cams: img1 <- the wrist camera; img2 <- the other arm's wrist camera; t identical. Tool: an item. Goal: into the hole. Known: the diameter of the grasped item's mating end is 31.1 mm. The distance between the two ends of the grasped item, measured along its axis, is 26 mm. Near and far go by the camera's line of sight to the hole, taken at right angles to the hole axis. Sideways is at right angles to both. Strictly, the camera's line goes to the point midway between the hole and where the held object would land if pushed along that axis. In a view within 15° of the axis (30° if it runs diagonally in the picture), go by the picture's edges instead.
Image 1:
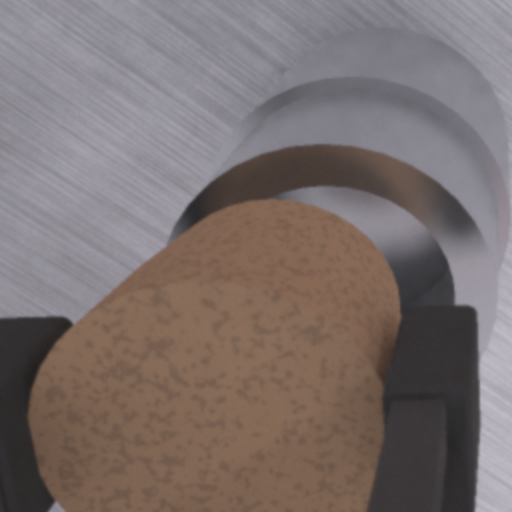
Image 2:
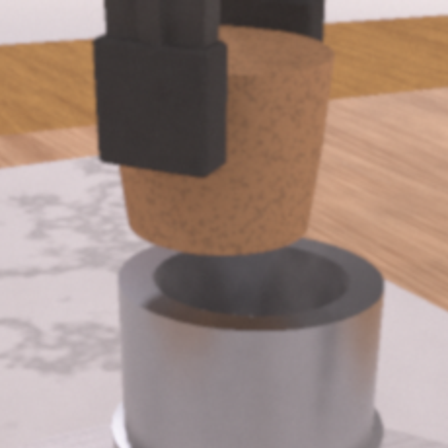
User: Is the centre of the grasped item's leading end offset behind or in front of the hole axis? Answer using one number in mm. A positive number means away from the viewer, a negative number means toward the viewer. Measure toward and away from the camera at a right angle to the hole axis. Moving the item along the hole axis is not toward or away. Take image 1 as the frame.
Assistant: -2.2
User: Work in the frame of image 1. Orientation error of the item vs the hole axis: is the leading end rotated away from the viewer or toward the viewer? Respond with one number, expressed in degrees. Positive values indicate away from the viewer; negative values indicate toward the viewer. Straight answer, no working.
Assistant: -0.8
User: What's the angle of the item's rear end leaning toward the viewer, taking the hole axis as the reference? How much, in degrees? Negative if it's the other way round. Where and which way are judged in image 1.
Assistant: -0.8
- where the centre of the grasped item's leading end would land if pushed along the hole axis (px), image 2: [218, 281]
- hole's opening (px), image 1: [332, 299]
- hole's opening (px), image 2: [252, 276]
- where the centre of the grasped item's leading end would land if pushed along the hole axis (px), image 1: [298, 271]
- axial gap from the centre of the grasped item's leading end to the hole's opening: 9.8 mm
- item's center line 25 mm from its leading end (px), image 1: [218, 434]
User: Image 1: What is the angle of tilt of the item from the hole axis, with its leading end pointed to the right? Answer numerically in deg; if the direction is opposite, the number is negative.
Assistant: 0.8
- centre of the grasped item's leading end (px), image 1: [281, 307]
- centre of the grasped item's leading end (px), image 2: [218, 221]
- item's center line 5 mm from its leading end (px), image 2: [218, 190]
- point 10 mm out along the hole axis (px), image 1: [318, 337]
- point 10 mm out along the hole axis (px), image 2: [253, 216]
